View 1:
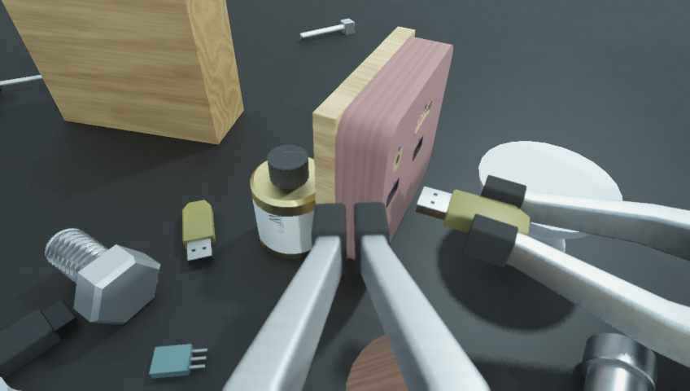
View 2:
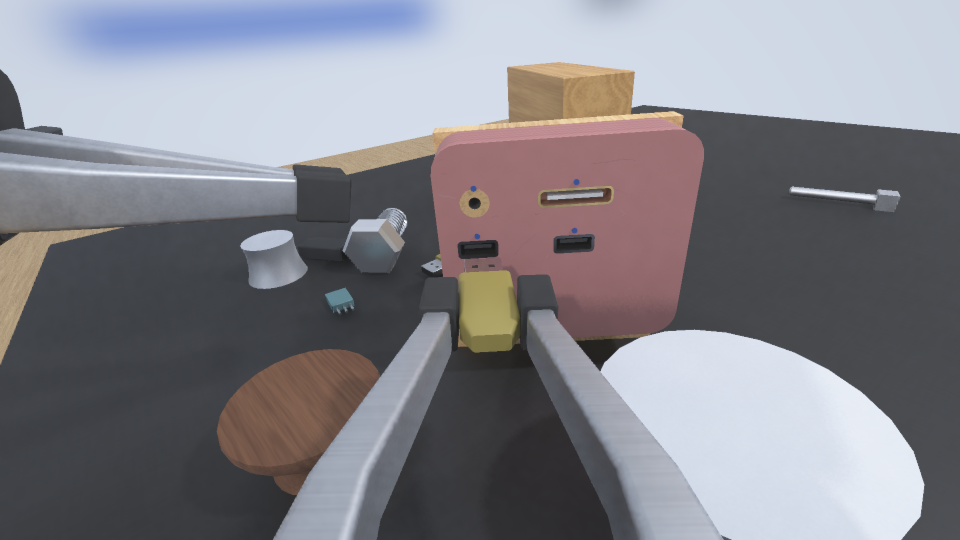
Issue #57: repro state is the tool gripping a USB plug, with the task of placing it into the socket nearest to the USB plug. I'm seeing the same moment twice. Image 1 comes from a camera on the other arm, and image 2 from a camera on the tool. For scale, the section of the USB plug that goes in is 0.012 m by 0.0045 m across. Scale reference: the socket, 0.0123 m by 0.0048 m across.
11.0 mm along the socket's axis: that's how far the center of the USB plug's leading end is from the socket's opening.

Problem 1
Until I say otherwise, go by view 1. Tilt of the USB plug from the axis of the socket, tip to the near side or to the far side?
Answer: near side
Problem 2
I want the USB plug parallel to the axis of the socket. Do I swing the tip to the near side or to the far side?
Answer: far side
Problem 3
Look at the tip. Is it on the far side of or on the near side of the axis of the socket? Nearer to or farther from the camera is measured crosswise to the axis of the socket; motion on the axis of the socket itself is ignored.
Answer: far side
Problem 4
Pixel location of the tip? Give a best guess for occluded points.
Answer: (419, 198)
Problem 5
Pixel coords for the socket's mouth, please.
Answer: (392, 192)
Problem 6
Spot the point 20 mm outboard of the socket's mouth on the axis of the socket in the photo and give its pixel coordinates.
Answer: (439, 207)
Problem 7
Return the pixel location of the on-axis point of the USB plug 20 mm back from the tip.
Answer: (468, 212)
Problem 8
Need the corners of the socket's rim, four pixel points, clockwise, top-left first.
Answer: (398, 179), (397, 187), (386, 206), (388, 197)
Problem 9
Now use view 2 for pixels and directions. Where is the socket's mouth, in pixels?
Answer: (478, 249)
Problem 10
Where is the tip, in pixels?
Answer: (482, 264)
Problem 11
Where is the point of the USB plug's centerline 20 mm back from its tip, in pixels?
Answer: (486, 296)
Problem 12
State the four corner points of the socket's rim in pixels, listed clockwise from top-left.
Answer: (460, 244), (495, 242), (495, 254), (461, 256)
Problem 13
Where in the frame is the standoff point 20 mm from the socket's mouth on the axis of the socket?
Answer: (477, 277)
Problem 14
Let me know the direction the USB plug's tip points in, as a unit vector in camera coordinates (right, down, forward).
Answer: [-0.05, -0.48, 0.88]
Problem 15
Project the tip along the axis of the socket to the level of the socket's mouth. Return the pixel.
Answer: (482, 249)
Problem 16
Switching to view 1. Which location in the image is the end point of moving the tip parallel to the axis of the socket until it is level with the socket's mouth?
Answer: (394, 190)
